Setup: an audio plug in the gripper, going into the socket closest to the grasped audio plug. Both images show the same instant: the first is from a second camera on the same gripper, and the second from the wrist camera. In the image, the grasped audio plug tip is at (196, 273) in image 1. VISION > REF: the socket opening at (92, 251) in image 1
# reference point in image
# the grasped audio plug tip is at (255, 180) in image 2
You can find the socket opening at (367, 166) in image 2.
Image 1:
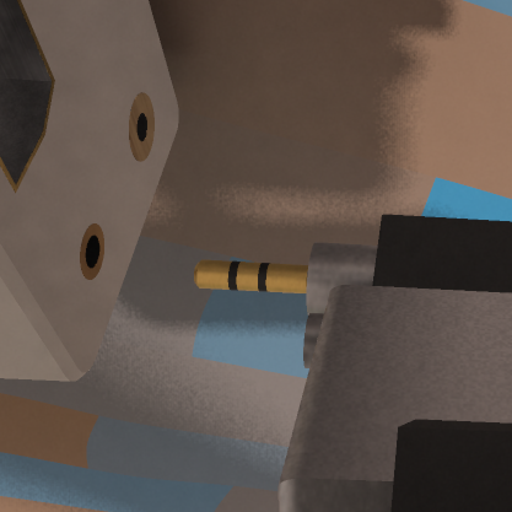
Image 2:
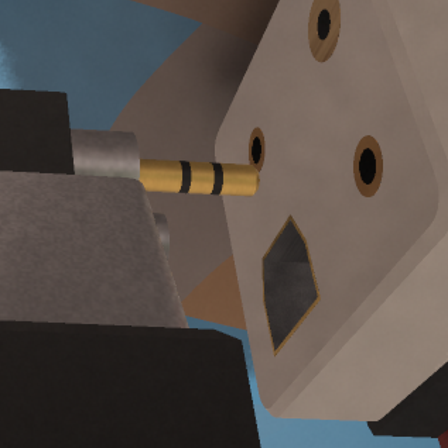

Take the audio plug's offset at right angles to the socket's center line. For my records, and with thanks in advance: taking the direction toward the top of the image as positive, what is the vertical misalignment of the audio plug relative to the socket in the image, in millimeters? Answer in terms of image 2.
-2.2 mm
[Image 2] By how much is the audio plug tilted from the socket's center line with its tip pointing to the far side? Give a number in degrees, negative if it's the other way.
0
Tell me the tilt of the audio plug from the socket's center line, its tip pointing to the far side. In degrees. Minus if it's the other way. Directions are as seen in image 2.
0
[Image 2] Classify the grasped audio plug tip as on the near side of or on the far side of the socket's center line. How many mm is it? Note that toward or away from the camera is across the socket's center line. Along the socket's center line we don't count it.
near side, 1.3 mm
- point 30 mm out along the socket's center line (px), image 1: (338, 264)
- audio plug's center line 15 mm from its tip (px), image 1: (321, 280)
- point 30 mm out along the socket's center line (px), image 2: (103, 152)
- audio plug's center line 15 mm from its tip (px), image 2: (120, 173)
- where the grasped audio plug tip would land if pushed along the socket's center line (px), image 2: (373, 186)
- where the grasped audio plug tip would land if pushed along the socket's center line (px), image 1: (85, 267)
